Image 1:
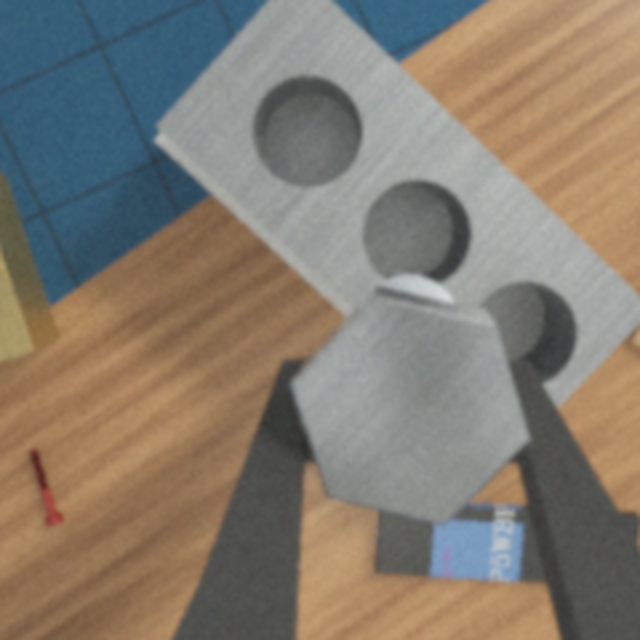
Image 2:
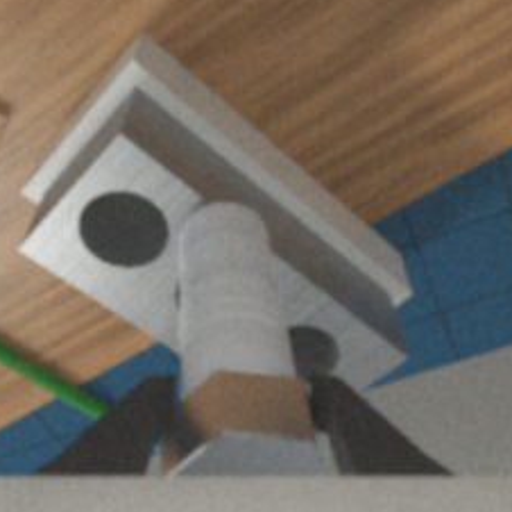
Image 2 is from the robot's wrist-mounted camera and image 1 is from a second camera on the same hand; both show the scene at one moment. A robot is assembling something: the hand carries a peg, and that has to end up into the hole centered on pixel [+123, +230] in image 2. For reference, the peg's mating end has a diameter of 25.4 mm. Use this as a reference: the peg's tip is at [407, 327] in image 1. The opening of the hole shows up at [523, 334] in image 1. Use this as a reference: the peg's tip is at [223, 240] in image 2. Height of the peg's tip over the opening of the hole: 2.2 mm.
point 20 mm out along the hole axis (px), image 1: [544, 348]
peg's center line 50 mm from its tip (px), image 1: [408, 366]
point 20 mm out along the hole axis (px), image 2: [113, 272]
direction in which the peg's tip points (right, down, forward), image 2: [-0.08, -0.59, 0.80]
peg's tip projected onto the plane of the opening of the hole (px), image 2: [223, 236]
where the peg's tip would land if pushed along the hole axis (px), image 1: [406, 326]
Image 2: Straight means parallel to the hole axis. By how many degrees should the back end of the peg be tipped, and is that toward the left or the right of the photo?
5°, toward the left.
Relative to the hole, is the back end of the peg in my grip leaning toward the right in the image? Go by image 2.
Yes
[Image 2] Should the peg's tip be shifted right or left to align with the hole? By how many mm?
left, 28.6 mm
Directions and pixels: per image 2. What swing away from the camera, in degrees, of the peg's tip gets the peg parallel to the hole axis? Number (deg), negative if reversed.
-1
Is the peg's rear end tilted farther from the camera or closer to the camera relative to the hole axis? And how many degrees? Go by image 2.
closer, 1 degree
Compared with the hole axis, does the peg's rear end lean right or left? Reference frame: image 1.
left
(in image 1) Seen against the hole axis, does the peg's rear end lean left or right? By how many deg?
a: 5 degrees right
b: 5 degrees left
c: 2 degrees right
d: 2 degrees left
b
